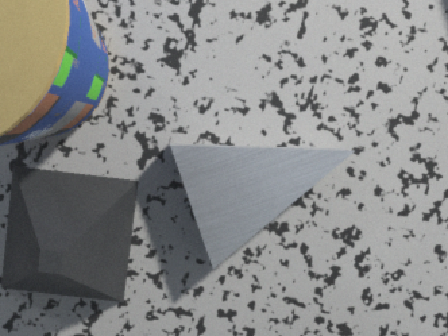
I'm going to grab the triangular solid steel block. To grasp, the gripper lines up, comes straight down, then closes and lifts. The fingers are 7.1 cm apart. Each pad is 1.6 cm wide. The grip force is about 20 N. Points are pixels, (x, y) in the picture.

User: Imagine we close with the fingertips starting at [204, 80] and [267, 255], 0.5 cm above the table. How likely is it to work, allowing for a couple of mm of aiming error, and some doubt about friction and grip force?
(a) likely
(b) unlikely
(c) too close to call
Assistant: a
